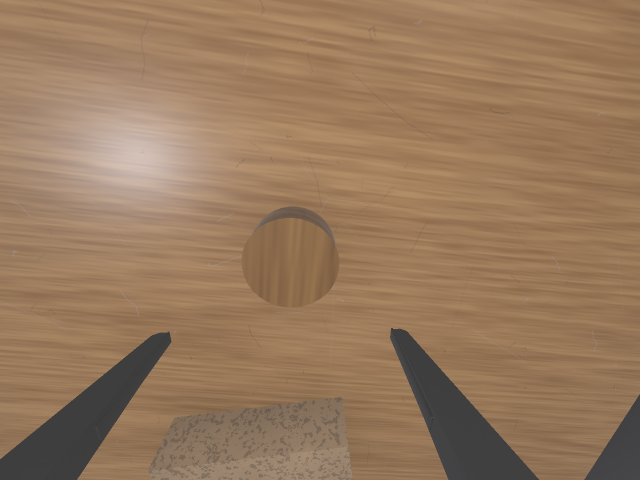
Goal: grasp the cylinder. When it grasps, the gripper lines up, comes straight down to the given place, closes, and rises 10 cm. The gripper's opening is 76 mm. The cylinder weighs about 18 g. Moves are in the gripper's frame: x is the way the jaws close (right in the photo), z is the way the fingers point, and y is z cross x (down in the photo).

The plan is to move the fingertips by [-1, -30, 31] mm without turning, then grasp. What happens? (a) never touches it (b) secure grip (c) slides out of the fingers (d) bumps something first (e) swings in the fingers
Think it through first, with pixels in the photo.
Open fingertips: [193, 227] and [374, 226]
Their height above the table: 18 mm
Way in: clear.
The fingers overlap it by 4 mm from their tips.
They meet a corner or a slope.
That's too steep for friction to hold.
Answer: c

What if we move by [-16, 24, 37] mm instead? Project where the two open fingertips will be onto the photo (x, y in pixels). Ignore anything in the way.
[182, 327] and [334, 325]

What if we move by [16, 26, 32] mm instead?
[244, 336] and [398, 333]
